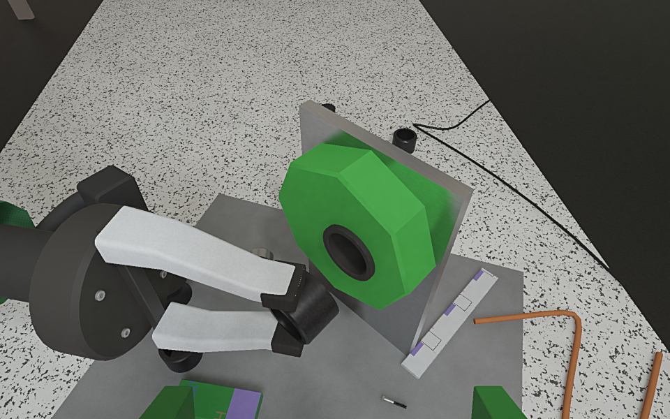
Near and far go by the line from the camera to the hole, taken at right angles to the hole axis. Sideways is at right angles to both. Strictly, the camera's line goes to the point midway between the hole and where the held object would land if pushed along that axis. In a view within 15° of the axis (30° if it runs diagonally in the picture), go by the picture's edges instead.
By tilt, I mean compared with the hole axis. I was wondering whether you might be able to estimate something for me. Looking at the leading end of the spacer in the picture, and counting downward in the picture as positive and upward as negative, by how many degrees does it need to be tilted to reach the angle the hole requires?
+2.5°
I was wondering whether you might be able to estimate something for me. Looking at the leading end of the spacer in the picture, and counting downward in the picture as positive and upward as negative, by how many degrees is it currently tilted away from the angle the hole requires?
-2.5°
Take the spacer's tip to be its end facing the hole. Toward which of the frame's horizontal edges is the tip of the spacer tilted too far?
Toward the top edge
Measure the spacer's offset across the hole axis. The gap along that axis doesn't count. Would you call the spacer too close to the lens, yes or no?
Yes
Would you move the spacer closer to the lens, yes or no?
No
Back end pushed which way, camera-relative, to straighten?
Toward the camera.
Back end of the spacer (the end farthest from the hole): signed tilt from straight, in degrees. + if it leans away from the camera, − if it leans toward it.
4.6°
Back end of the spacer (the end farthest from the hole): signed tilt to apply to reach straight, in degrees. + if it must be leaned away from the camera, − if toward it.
-4.6°
